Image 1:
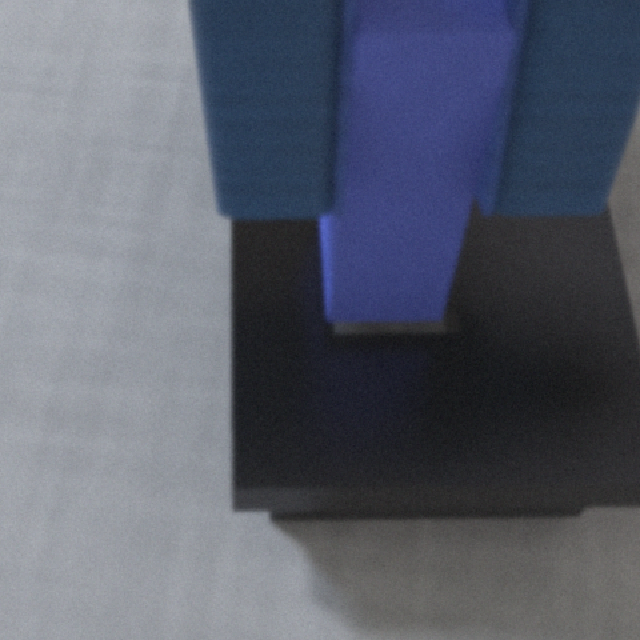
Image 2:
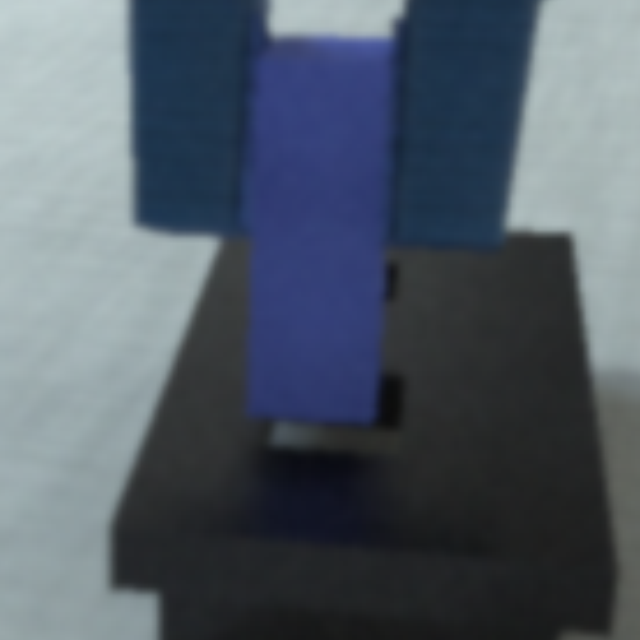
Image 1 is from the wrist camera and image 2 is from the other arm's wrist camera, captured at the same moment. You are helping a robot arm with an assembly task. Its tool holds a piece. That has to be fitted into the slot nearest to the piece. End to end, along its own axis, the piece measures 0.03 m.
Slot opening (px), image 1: [390, 263]
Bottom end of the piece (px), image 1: [377, 264]
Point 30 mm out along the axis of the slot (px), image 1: [445, 14]
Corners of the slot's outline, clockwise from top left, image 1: [326, 200], [443, 199], [460, 331], [334, 333]
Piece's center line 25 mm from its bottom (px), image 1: [413, 36]
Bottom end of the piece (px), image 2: [315, 394]
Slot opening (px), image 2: [334, 407]
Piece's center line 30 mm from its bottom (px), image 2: [329, 48]
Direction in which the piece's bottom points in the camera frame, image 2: [-0.01, 0.96, 0.28]
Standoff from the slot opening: 1.9 mm
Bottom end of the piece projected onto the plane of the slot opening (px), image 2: [315, 413]
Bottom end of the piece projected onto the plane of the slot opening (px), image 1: [375, 275]
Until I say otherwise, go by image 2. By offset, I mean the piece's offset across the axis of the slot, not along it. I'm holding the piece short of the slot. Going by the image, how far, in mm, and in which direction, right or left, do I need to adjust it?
1.7 mm, right
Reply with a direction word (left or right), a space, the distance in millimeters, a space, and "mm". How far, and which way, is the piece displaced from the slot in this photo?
left 1.7 mm
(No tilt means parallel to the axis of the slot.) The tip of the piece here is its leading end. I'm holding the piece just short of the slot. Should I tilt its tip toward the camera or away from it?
Away from the camera.
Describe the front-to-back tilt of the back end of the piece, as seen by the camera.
Leaning away from the camera
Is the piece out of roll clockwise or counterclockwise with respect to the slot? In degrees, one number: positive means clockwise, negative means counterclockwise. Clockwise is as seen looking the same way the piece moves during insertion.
0
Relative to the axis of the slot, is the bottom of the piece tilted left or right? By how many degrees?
0°
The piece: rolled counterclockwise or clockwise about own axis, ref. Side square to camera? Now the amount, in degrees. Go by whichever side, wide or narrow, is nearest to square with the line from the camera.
Clockwise, 4°
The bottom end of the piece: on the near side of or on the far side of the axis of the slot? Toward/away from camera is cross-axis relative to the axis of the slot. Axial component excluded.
Near side
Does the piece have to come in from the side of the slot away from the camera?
No
